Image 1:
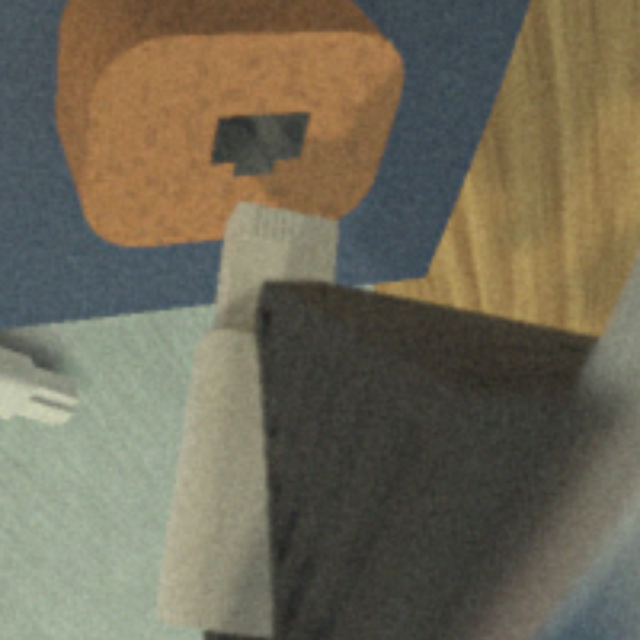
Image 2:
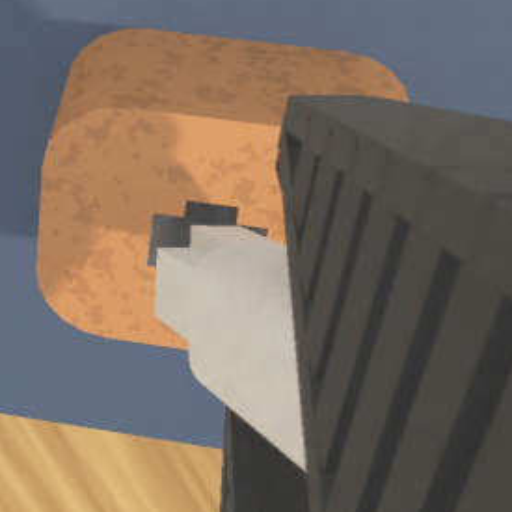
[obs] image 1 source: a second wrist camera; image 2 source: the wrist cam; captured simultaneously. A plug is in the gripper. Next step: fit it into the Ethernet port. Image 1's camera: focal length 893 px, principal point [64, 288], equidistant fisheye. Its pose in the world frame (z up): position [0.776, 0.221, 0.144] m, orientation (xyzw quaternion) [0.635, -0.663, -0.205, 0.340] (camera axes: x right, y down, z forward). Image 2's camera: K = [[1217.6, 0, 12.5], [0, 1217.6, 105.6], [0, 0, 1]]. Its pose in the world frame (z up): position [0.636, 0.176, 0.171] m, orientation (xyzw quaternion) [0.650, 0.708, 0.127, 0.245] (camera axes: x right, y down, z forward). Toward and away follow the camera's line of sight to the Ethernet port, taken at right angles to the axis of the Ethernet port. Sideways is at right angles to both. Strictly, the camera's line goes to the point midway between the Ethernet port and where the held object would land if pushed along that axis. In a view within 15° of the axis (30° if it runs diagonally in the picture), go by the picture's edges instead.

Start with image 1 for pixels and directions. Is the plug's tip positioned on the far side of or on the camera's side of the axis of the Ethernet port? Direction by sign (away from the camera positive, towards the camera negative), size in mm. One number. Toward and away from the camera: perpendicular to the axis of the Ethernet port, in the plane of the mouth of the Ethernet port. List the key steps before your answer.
Image 1: tip at [281, 220], Ethernet port at [260, 138]
Image 2: tip at [211, 281], Ethernet port at [206, 247]
Let g be the gap along the axis, d the offset away from image 1's camera, and s the offset to the right in image 1
s ≈ -2.6 mm
In image 1 it looks 9.2 mm out along the axis: 0.68 g + 0.73 d + 0.01 s = 9.2
In image 2 it looks 3.2 mm out along the axis: 0.6 g - 0.69 d + 0.41 s = 3.2
Solving: g = 10.4 mm, d = 2.9 mm
Answer: 2.9
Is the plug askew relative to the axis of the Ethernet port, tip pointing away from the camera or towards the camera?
towards
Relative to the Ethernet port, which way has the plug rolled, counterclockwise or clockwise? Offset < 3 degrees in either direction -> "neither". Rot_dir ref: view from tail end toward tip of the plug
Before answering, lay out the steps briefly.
Across its tip, its midline runs from [232, 210] to [329, 230]
Matched to the Ethernet port, that would run from [232, 210] to [329, 229]
So it's rolled about 1° clockwise
Answer: neither
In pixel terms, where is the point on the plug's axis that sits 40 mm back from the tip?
[236, 577]
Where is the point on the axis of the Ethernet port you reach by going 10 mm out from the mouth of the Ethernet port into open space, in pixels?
[291, 190]
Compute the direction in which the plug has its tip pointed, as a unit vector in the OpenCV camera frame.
[0.17, -0.94, 0.29]
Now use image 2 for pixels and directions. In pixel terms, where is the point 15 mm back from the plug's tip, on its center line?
[271, 316]
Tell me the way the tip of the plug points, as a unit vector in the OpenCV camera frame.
[-0.18, -0.06, 0.98]
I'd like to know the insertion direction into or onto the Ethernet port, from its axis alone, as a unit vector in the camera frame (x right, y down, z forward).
[0.18, -0.50, 0.85]
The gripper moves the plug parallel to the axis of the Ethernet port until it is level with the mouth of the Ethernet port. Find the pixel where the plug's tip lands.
[216, 219]
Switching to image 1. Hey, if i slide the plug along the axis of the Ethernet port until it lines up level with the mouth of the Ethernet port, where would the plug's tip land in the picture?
[250, 164]
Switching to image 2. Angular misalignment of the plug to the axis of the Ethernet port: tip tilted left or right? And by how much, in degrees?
left, 20 degrees
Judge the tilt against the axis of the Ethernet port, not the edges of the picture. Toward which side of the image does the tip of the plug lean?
Left
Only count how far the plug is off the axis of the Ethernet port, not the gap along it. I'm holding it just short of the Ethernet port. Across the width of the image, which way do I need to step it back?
To the left.
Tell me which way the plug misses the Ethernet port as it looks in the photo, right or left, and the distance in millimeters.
Right, 0.8 millimeters
